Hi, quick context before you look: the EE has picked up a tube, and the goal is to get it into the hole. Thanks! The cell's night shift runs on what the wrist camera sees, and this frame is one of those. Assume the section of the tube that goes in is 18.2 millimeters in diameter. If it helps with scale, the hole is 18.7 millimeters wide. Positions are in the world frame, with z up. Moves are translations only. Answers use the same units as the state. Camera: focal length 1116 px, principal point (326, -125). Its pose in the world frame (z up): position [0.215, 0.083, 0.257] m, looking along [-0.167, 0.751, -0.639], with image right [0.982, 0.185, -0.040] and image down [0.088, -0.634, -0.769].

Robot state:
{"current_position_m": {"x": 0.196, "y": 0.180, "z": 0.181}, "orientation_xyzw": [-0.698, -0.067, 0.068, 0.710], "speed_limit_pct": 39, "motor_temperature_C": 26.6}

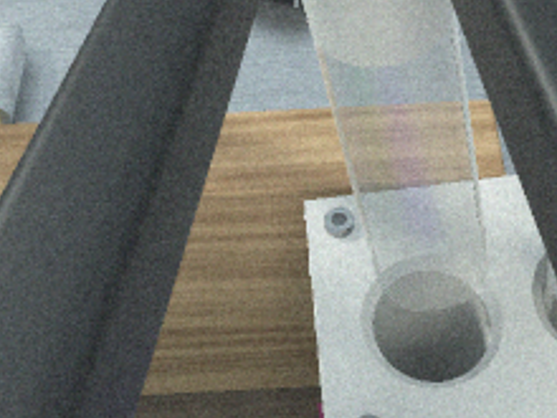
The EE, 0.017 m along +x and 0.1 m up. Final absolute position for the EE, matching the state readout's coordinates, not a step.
{"x": 0.213, "y": 0.180, "z": 0.281}
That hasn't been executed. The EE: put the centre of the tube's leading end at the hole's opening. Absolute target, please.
{"x": 0.197, "y": 0.175, "z": 0.173}
